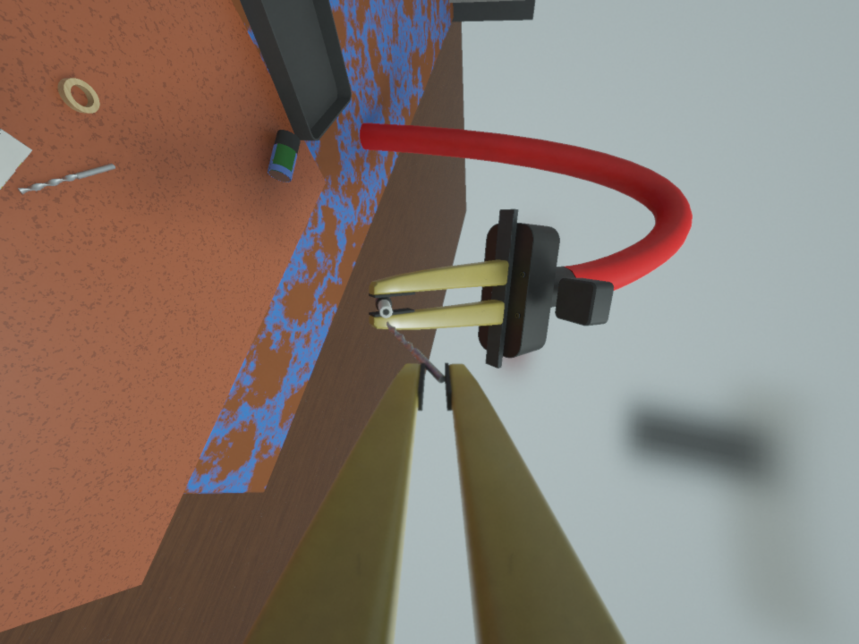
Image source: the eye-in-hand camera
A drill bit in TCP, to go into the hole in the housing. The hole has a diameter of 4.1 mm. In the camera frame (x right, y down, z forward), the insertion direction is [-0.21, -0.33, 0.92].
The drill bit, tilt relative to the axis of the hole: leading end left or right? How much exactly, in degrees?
left, 16°
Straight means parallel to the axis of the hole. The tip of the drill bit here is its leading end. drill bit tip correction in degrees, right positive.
16
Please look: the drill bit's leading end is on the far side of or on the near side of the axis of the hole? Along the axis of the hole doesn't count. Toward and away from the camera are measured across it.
far side
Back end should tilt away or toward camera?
toward
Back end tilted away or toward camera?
away
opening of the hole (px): (386, 312)
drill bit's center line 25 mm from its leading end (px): (408, 344)
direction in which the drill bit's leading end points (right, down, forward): [-0.51, -0.42, 0.75]
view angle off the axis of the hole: 17°
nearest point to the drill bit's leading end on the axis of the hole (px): (387, 317)
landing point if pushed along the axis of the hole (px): (386, 318)
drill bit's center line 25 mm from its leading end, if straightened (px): (392, 340)
